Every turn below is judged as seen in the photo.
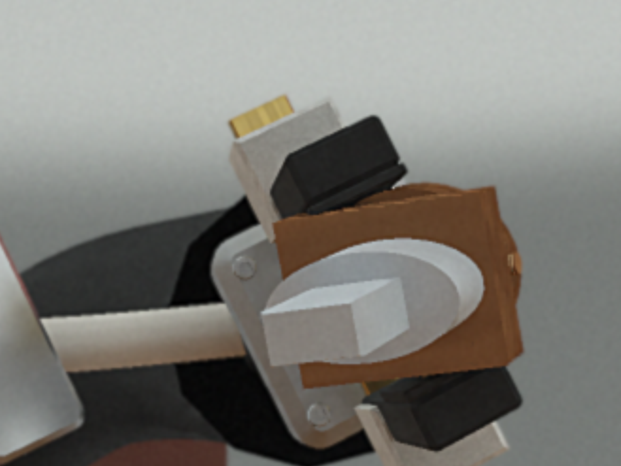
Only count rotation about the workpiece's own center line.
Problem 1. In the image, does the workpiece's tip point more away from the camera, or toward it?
Toward

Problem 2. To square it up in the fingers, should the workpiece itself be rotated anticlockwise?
Yes
